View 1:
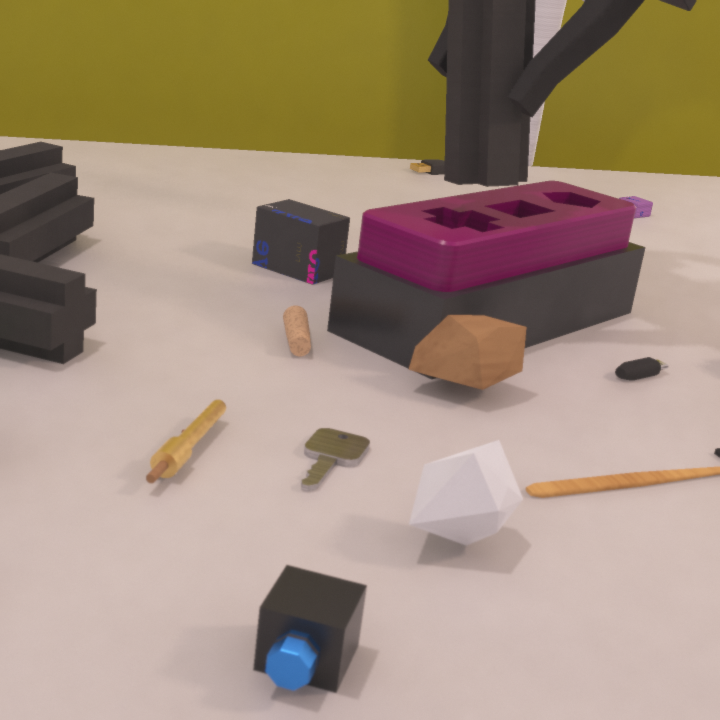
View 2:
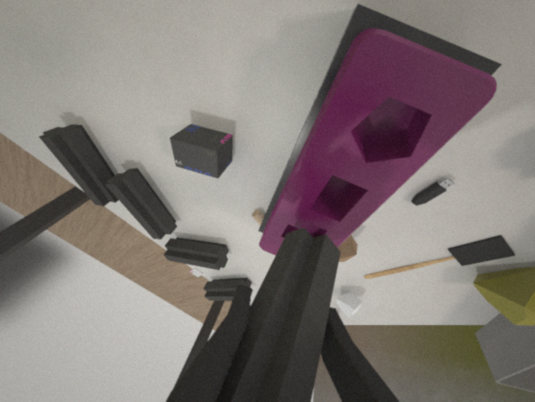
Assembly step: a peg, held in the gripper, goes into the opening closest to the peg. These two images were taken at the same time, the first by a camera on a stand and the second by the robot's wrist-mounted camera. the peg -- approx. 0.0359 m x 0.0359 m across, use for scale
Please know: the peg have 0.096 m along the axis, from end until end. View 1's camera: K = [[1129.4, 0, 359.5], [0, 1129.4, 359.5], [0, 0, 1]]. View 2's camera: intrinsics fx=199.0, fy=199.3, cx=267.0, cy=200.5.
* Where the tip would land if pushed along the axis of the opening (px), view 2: (313, 230)
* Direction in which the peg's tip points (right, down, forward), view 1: [0.00, 0.96, 0.28]
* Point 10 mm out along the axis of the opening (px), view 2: (304, 250)
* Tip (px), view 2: (310, 249)

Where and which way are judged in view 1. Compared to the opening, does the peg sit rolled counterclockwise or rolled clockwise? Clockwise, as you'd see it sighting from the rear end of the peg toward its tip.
Clockwise

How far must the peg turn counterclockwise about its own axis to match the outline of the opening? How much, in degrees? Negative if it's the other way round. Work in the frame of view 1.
27
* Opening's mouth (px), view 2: (305, 239)
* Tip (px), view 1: (485, 181)
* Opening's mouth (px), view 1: (462, 219)
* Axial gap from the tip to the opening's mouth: 17 mm
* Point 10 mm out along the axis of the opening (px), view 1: (465, 198)

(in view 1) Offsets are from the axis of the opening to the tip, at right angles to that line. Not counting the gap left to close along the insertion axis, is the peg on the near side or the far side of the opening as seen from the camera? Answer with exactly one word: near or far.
far

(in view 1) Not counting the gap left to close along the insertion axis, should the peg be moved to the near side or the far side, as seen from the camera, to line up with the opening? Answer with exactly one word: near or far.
near
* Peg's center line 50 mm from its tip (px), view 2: (285, 322)

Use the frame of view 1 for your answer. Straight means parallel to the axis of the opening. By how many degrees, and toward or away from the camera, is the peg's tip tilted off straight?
5 degrees, toward the camera.

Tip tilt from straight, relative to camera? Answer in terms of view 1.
5° toward the camera.
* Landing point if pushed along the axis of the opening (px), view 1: (480, 216)

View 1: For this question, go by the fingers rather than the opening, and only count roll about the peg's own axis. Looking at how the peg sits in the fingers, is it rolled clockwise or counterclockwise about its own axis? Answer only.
Clockwise

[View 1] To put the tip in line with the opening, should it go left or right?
Left

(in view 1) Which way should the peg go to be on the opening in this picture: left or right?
left

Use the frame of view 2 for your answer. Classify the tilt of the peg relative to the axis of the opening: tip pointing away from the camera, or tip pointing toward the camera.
Away
